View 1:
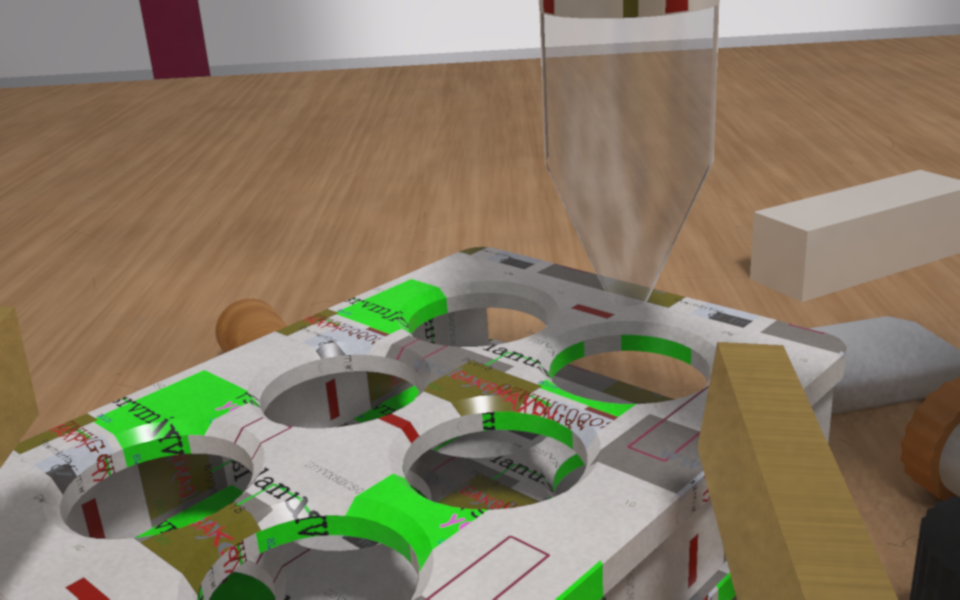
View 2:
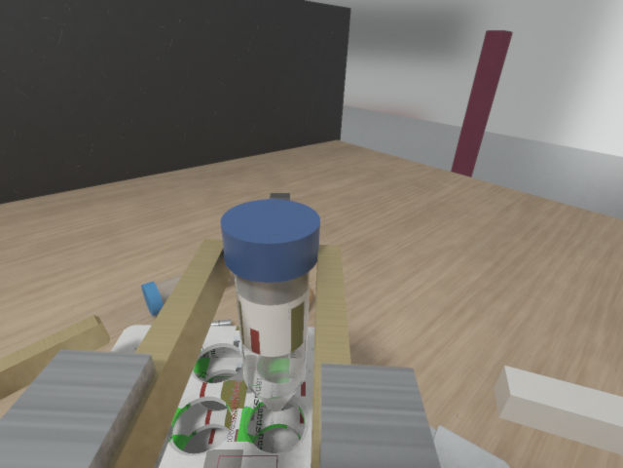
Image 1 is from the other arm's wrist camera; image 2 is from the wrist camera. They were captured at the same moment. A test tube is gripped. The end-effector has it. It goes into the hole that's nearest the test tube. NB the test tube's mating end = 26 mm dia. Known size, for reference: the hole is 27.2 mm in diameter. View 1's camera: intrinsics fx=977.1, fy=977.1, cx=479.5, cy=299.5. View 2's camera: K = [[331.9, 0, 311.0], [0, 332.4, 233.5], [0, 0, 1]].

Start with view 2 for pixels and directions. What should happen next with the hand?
It's lined up and straight, so guide it straight in.
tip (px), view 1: [628, 297]
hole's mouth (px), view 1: [628, 359]
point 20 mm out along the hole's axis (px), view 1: [629, 248]
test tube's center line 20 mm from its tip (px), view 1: [628, 181]
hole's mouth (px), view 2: [276, 420]
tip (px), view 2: [276, 405]
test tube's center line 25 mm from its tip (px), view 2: [275, 367]
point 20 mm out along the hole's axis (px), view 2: [276, 393]
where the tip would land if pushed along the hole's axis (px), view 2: [276, 420]
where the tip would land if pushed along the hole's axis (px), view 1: [628, 359]
